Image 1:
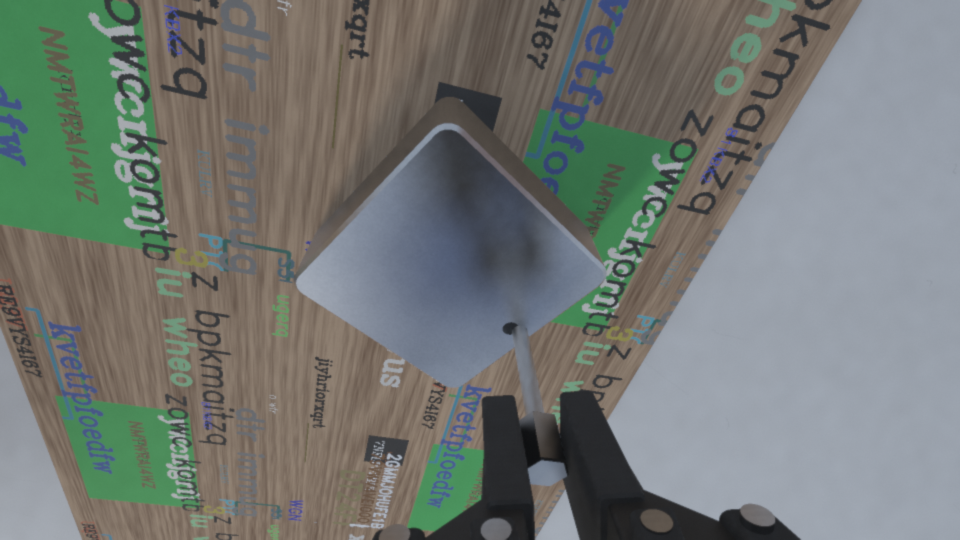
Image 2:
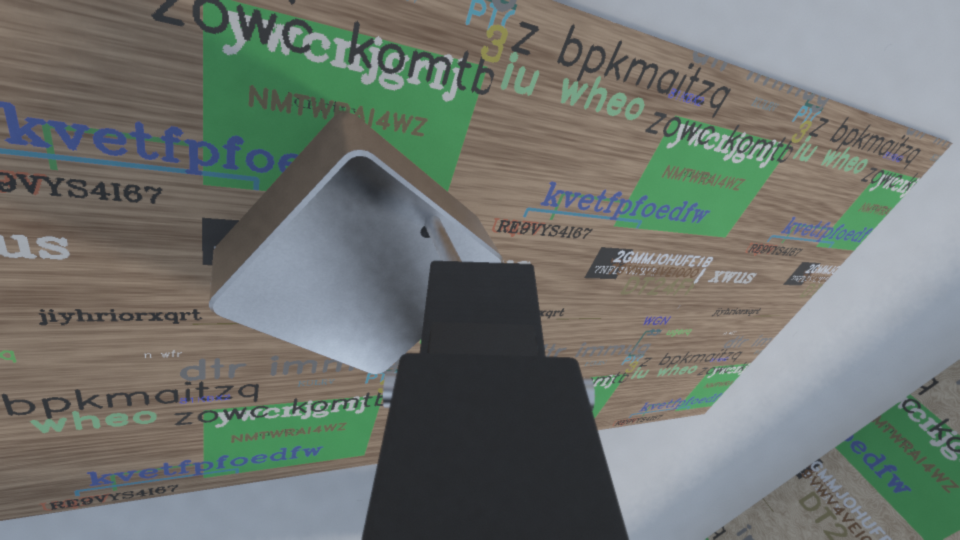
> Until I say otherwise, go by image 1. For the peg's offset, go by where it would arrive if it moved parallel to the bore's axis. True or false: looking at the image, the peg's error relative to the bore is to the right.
True

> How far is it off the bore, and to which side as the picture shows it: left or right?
3 mm to the right

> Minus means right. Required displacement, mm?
3 mm

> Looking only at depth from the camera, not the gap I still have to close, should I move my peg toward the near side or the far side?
Toward the near side.

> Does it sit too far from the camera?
Yes.

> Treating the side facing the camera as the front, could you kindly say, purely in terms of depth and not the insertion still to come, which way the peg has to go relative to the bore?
Toward the front
